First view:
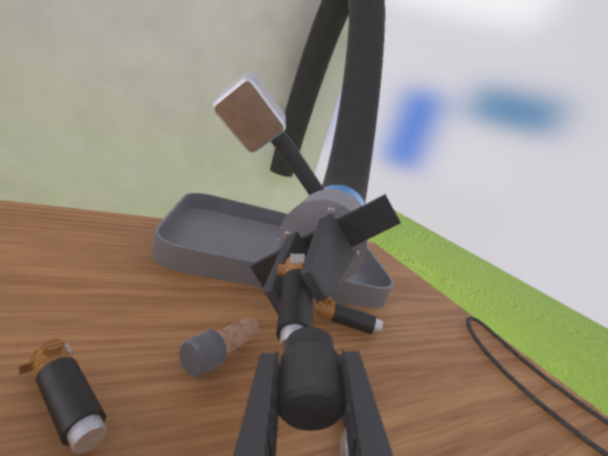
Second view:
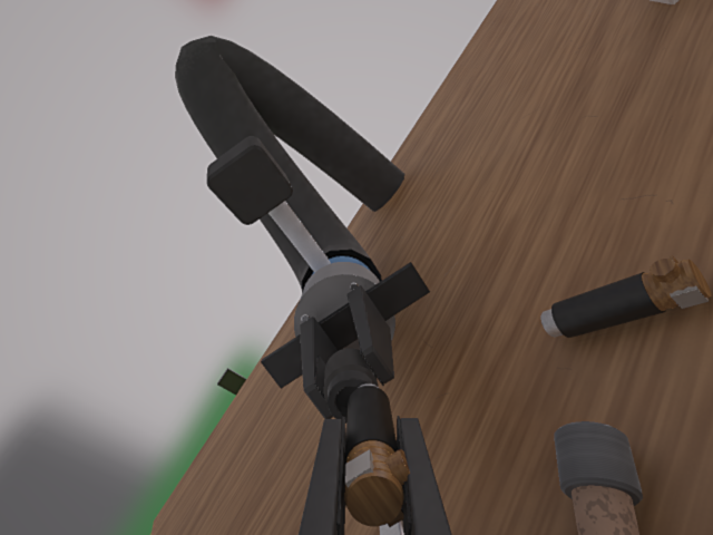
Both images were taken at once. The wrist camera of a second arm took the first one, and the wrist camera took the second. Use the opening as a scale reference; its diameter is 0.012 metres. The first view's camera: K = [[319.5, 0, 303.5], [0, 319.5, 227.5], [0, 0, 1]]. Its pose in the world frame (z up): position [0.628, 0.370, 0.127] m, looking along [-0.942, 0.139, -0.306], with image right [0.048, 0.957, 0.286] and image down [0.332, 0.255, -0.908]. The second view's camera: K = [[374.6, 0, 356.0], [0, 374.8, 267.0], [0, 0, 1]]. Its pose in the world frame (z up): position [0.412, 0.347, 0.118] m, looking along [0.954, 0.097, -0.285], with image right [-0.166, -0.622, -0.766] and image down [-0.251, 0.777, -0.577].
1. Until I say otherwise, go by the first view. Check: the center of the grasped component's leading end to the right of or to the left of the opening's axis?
left

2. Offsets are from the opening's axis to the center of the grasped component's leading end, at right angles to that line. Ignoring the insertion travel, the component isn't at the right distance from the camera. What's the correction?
Bring it closer to the camera.

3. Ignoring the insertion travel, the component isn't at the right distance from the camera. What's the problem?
It's too far from the camera.

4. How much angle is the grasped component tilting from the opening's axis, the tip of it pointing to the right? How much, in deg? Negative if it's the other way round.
-1.2

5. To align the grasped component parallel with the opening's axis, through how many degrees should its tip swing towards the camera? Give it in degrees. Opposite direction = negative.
3.9

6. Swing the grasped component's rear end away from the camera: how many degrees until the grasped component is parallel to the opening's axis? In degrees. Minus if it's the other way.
3.9
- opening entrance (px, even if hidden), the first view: (309, 343)
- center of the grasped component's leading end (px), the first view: (294, 346)
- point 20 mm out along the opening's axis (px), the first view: (308, 307)
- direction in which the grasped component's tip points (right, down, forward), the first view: [-0.02, 0.52, -0.85]
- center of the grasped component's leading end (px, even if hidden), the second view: (368, 397)
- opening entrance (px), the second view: (352, 401)
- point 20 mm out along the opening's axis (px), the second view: (354, 435)
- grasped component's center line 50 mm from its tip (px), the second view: (374, 499)
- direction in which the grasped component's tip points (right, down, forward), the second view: [0.00, -0.12, 0.99]
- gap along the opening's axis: 0 mm
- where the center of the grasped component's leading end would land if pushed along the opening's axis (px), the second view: (368, 396)
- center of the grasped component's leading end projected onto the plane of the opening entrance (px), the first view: (293, 347)
